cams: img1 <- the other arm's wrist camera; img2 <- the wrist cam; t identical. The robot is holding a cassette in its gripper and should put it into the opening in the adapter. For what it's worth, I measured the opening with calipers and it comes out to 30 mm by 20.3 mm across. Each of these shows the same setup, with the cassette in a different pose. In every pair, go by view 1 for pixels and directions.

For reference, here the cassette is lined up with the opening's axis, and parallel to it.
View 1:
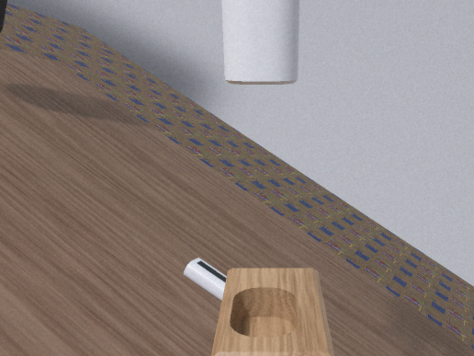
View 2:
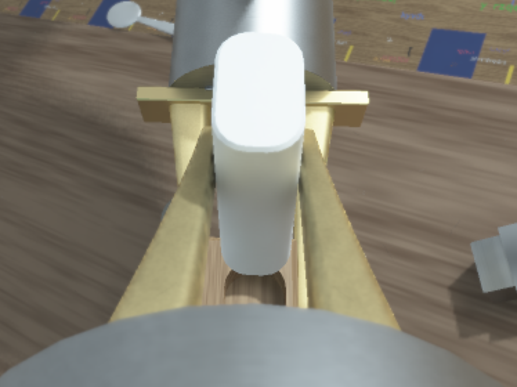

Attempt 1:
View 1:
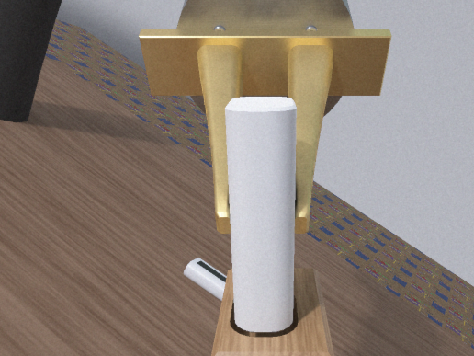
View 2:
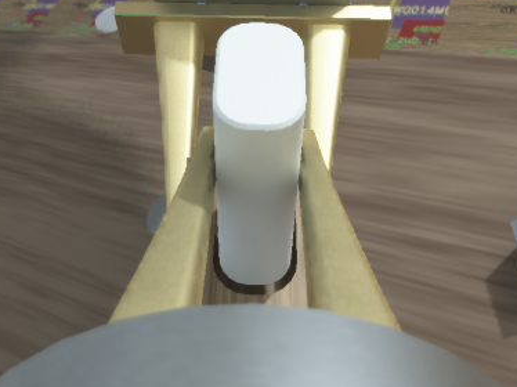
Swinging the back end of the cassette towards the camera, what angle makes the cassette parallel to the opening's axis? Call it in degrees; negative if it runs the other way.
+0.1
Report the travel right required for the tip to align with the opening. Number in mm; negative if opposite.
0
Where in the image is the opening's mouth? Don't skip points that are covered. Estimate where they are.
(264, 309)
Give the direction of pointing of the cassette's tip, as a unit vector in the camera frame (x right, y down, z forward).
[0.00, 0.90, 0.44]
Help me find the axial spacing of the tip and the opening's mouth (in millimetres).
0

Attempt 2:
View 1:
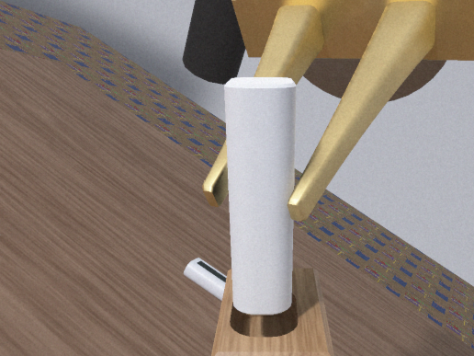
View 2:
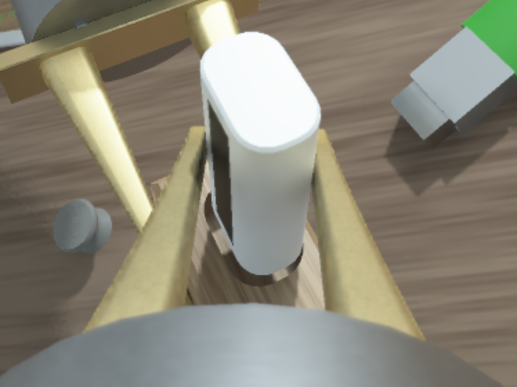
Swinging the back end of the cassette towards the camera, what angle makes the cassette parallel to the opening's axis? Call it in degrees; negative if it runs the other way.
+0.1
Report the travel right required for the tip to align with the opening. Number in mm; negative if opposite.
0
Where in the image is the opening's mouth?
(264, 309)
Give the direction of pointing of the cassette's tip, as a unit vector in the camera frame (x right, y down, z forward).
[0.00, 0.90, 0.44]
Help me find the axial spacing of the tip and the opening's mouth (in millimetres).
5

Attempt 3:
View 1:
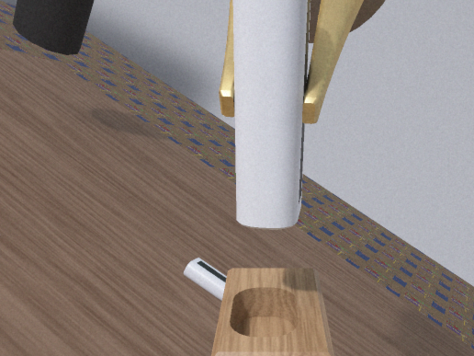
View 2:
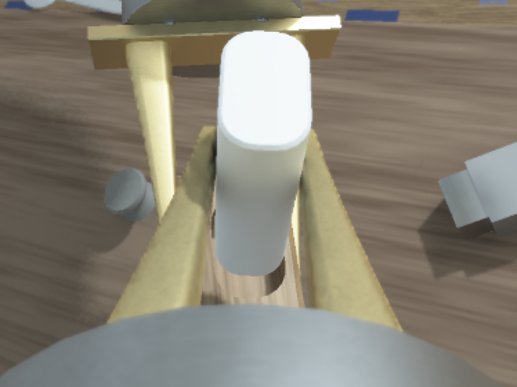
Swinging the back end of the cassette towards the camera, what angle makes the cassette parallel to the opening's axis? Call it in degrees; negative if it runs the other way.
0.0
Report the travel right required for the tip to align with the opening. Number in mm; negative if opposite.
-2
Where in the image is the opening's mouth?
(264, 309)
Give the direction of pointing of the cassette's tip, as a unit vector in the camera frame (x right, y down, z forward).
[-0.02, 0.90, 0.44]
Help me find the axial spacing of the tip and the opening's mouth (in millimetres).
29

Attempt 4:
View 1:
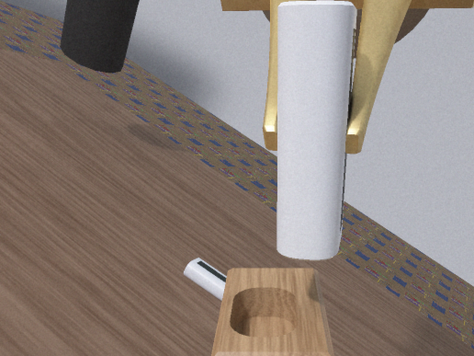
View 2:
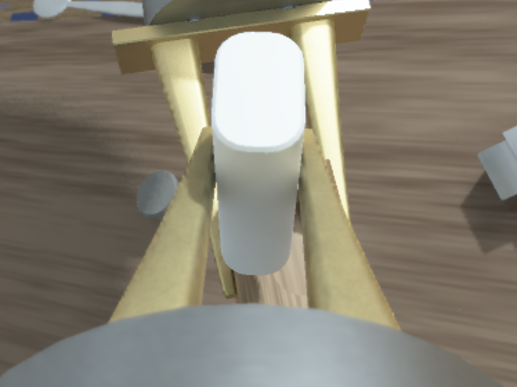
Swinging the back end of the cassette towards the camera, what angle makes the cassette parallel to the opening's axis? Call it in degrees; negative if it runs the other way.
0.0
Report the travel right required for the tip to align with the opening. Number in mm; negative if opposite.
-14
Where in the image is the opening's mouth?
(264, 309)
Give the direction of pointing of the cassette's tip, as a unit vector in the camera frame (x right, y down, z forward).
[0.00, 0.90, 0.44]
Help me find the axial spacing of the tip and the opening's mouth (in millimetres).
21
